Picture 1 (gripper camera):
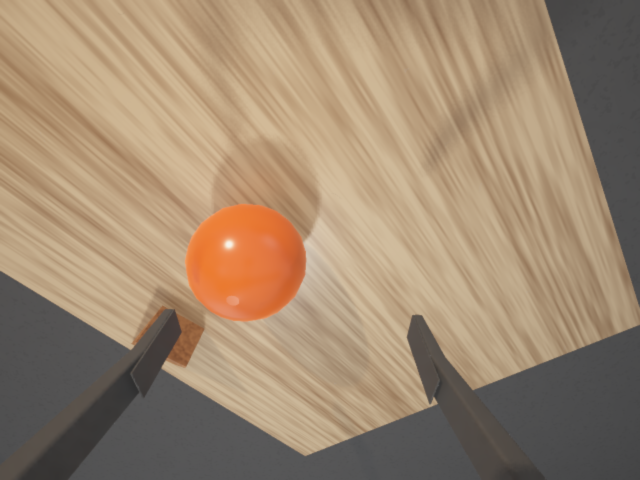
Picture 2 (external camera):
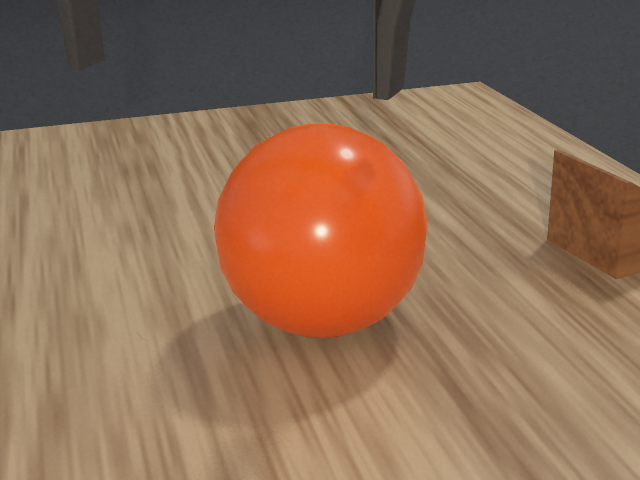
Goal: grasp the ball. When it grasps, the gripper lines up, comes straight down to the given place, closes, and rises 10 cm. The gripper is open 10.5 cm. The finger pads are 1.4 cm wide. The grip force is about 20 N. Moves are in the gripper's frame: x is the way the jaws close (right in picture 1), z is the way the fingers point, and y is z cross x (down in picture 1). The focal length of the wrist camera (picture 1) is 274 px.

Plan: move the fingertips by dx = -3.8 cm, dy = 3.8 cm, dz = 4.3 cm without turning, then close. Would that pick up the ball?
No

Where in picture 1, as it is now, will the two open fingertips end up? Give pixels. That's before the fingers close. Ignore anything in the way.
(164, 313) and (323, 317)

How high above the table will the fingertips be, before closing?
4.0 cm

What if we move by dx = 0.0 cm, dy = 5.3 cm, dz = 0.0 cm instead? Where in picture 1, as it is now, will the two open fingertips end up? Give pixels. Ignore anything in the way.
(200, 391) and (391, 395)

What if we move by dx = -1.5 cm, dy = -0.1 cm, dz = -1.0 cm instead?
(130, 335) and (380, 341)

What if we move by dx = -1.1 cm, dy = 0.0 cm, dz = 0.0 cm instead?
(154, 321) and (384, 326)

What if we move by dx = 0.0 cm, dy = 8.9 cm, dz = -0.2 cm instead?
(209, 431) and (383, 435)
